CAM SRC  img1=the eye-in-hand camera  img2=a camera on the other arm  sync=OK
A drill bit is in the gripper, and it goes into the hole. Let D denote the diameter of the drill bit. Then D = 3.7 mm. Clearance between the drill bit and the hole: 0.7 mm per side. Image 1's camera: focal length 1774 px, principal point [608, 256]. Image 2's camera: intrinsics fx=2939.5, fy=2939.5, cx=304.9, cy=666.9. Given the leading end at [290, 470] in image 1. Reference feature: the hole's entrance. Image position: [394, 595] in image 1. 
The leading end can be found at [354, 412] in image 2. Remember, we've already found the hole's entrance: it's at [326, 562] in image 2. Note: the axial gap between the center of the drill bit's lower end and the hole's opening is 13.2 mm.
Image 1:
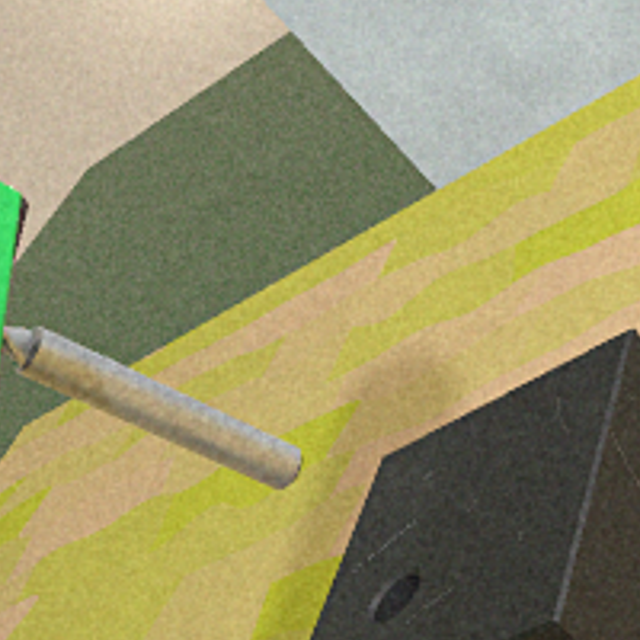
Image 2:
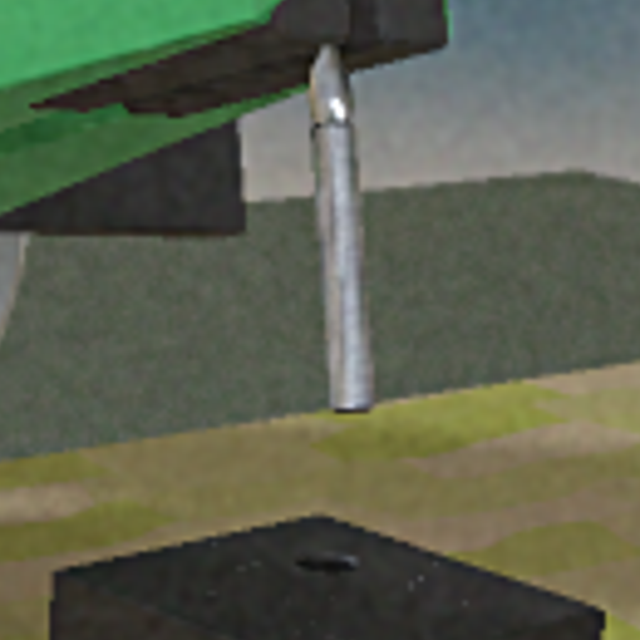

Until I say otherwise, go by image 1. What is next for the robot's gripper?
Swing the drill bit's back end 16° up in the image and 8° away from the camera, pivoting on its leading end. Move the drill bit 2 mm down in the image and 2 mm towards the camera. Then push it straight in.

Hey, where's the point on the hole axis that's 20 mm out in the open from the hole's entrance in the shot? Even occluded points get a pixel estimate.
[221, 432]

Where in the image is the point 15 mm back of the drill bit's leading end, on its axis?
[125, 394]

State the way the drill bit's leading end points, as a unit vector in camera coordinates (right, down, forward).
[0.72, 0.44, 0.54]

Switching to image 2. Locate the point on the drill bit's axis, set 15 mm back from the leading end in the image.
[340, 227]

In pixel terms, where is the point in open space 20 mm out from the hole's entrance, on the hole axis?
[338, 325]

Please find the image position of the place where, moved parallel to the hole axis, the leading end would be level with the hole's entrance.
[346, 568]

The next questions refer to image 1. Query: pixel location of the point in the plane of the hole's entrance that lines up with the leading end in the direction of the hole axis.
[401, 575]
